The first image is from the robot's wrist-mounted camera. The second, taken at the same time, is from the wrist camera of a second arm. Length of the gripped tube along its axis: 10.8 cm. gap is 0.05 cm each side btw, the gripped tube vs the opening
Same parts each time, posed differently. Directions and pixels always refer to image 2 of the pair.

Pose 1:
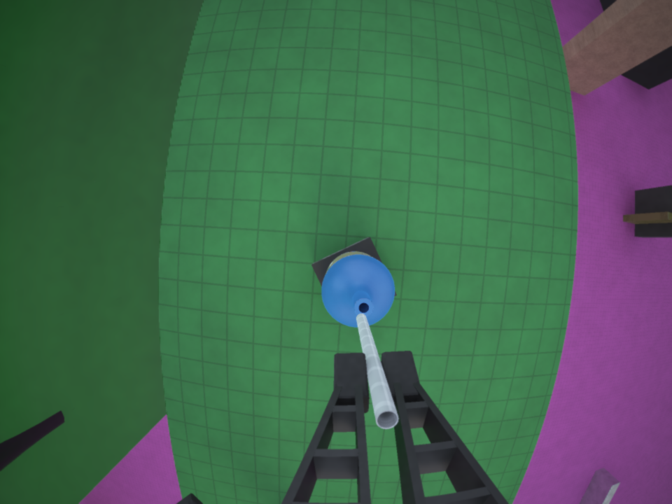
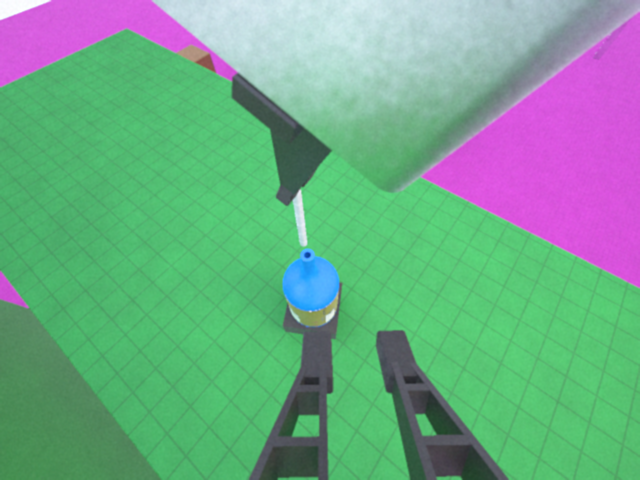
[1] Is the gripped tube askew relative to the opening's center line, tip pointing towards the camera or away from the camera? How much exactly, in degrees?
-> 0.0°

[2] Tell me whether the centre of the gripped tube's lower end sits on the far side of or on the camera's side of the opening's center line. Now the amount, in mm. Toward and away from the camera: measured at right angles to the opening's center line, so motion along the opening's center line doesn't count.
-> 2.7 mm to the camera's side

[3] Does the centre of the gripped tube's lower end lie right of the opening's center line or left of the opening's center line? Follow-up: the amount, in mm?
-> 1.9 mm left
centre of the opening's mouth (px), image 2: (307, 255)
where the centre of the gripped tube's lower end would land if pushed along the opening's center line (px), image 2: (305, 257)
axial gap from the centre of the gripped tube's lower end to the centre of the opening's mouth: 26.7 mm

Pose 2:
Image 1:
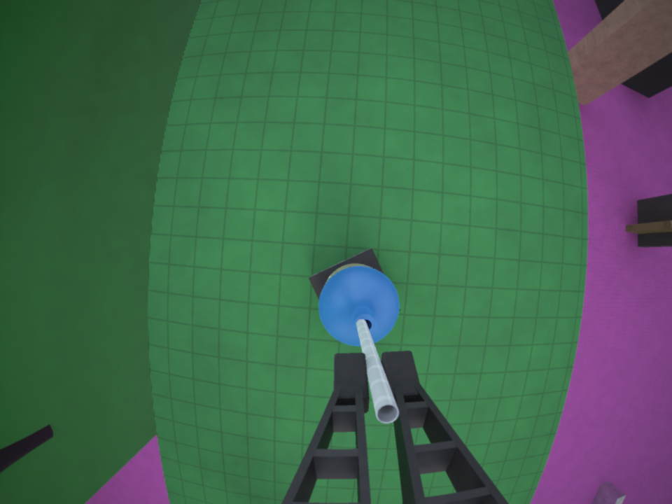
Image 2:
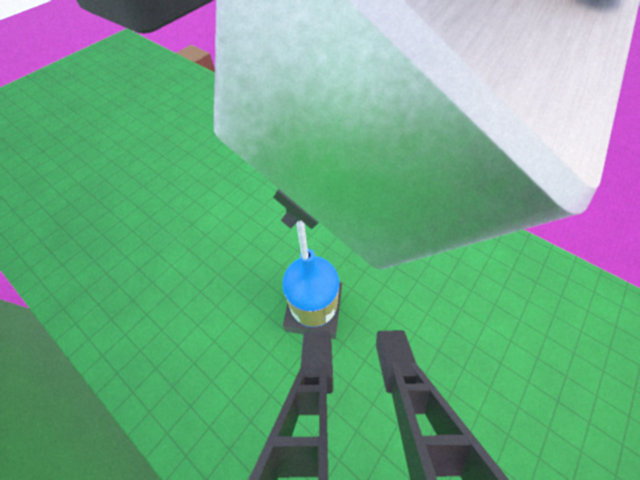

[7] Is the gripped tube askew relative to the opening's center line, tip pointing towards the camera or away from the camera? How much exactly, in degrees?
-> 0.0°

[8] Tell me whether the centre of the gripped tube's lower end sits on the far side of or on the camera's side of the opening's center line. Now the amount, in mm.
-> 1.2 mm to the camera's side

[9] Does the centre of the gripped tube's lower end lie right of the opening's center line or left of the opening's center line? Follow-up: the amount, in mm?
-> 2.3 mm left
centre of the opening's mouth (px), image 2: (307, 255)
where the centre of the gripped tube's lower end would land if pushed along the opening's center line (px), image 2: (305, 256)
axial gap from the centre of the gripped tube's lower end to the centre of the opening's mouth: 0.1 mm

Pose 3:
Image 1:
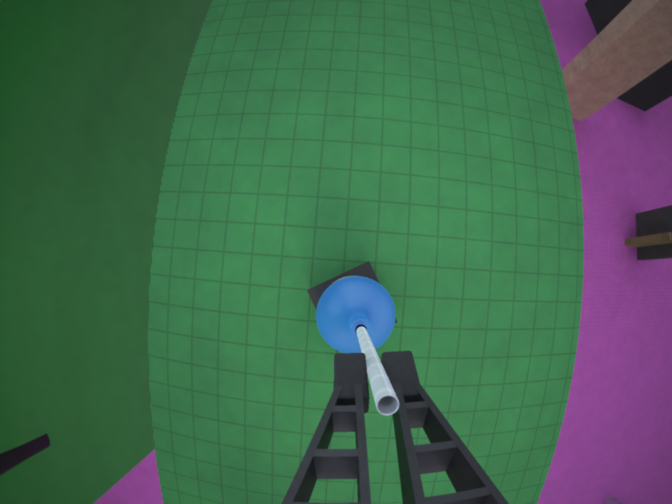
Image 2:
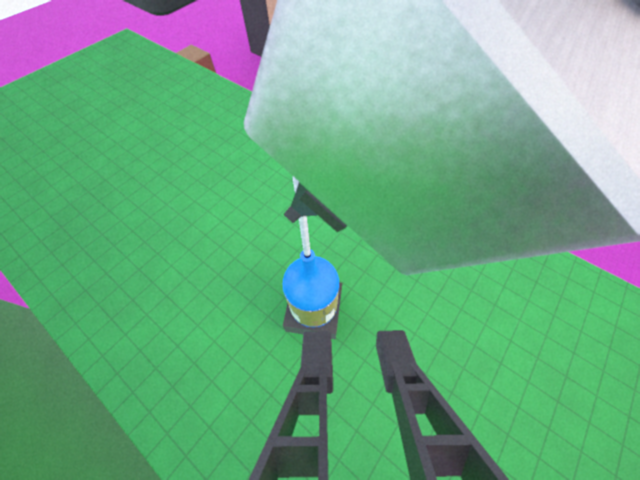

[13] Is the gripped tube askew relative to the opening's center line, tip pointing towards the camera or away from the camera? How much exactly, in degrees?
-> 0.0°

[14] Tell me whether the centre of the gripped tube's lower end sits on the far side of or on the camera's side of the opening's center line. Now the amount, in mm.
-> 0.0 mm

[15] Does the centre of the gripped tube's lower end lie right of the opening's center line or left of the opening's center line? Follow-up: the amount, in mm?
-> 0.0 mm
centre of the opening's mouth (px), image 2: (307, 255)
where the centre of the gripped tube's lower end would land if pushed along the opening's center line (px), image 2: (307, 255)
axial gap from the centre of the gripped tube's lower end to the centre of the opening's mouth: 4.4 mm

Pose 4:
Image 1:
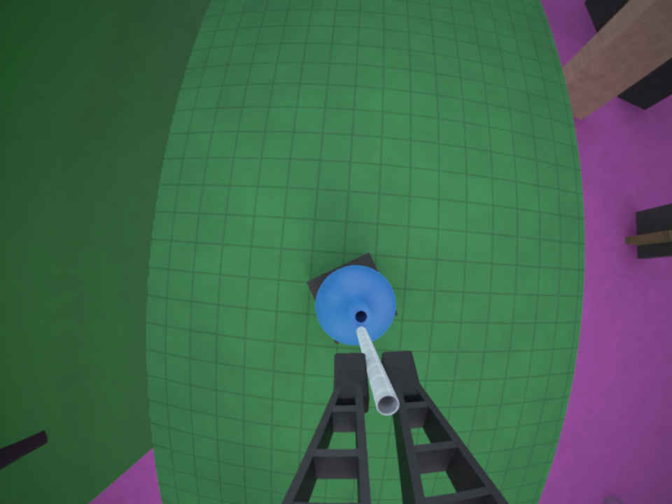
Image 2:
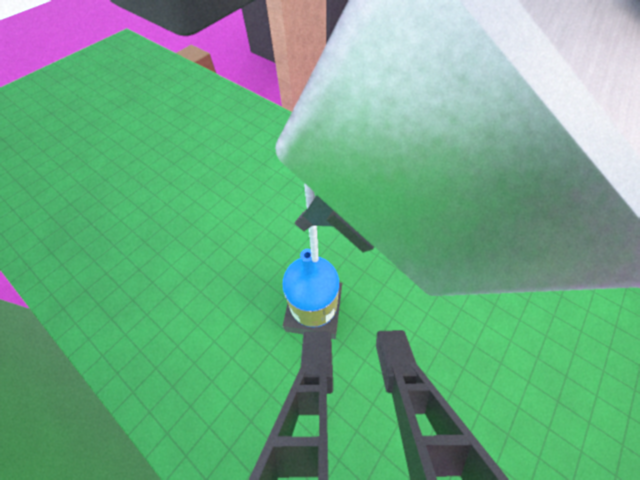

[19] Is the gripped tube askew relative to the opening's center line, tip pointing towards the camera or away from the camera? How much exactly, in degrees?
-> 0.0°

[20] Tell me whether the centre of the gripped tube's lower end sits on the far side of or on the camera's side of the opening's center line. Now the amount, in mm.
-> 5.2 mm to the camera's side

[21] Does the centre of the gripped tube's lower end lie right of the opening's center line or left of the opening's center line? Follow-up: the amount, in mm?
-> 6.5 mm right
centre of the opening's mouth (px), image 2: (307, 255)
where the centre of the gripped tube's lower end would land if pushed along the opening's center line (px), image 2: (315, 259)
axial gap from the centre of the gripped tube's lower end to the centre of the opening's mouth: 1.0 mm

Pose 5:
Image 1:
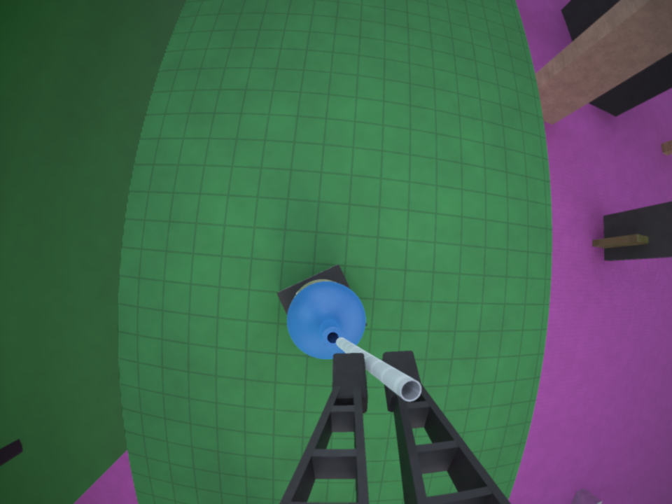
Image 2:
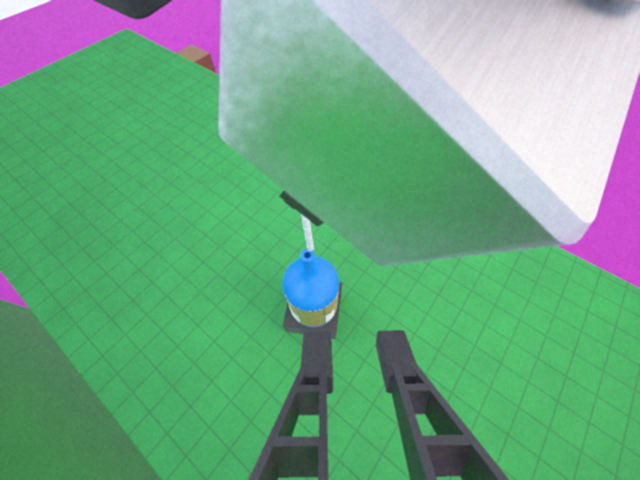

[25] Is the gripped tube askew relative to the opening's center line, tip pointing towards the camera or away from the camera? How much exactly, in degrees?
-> 6.2° towards

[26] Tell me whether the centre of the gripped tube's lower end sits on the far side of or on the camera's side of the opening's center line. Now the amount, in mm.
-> 2.3 mm to the far side

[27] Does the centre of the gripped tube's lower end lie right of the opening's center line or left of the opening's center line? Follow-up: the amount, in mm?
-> 3.4 mm right
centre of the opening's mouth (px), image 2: (307, 255)
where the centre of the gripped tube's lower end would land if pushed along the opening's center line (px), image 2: (310, 252)
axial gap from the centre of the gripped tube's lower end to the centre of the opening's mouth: 7.8 mm

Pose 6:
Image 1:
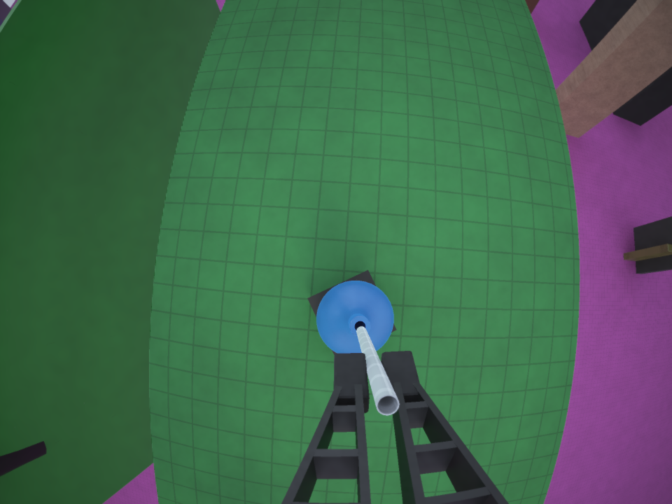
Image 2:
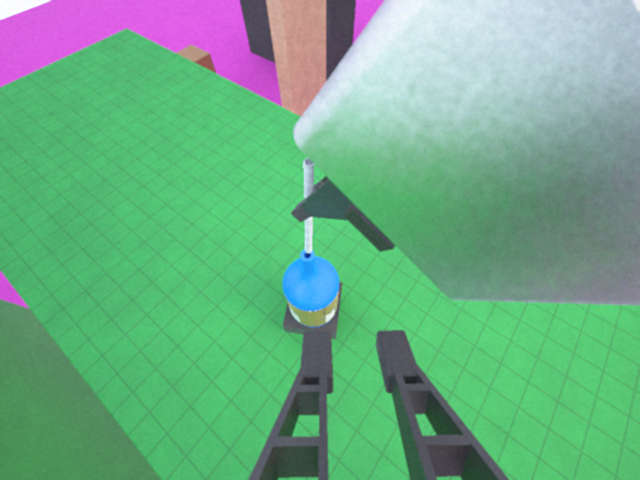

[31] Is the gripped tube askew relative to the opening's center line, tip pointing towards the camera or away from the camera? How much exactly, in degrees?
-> 2.6° away

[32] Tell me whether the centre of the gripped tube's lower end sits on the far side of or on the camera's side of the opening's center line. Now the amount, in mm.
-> 1.1 mm to the camera's side

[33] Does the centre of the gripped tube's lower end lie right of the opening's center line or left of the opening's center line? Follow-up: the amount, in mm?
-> 1.4 mm right
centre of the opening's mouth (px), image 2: (307, 255)
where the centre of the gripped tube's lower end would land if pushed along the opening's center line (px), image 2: (309, 255)
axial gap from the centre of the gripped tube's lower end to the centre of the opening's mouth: 10.8 mm
